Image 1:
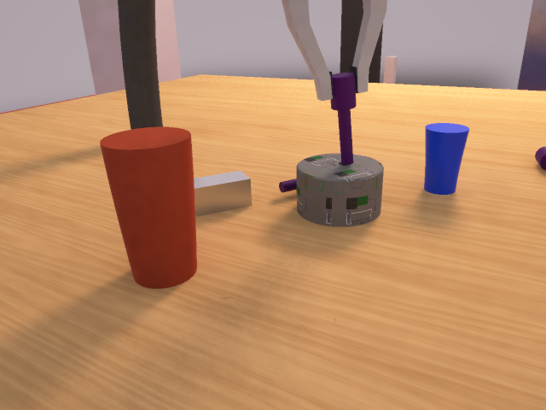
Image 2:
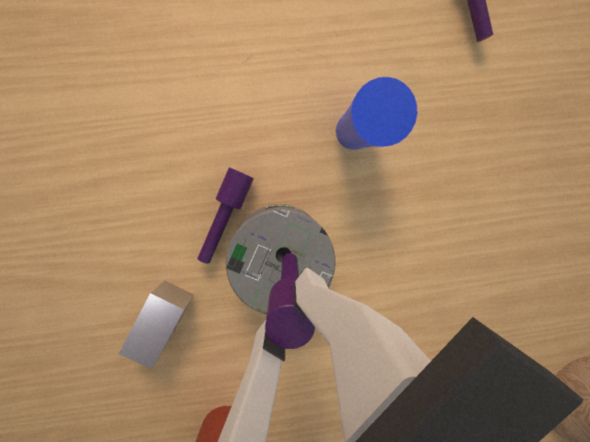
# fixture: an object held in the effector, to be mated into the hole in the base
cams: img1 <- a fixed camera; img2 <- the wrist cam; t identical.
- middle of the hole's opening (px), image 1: [344, 163]
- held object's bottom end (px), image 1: [347, 162]
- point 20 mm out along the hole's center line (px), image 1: [345, 142]
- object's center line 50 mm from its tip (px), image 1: [343, 108]
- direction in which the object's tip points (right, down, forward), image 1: [0.13, 0.90, 0.42]
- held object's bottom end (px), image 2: [289, 260]
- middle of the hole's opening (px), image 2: [283, 255]
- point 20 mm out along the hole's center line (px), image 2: [284, 263]
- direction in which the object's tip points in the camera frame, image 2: [0.00, -0.21, 0.98]
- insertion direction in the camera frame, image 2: [-0.06, -0.12, 0.99]
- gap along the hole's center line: 2.7 mm
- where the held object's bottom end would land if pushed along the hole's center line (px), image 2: [289, 259]
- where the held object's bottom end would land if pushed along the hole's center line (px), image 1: [347, 165]

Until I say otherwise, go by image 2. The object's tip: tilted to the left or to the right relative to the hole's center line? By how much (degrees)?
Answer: right, 4°

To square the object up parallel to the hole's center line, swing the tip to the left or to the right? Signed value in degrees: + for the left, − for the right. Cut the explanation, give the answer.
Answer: 4

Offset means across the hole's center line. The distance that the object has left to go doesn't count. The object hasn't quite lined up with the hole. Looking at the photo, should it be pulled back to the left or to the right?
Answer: It should be pulled back to the left.

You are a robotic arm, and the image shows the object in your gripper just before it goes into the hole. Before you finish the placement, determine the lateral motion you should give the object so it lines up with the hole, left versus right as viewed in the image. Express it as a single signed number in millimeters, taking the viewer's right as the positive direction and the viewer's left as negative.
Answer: -3.7 mm

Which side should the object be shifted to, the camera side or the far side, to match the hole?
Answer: The camera side, 3.9 mm.

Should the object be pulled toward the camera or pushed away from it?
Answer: pulled

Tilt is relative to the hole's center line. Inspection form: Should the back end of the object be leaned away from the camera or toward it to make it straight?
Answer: The back end should be leaned 5° toward the camera.

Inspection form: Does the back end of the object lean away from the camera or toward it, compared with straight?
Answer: The back end leans 5° away from the camera.

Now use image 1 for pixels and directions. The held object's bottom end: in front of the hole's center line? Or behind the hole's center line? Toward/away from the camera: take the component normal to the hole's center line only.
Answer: in front

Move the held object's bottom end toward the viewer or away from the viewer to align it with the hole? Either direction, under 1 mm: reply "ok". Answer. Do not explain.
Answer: away
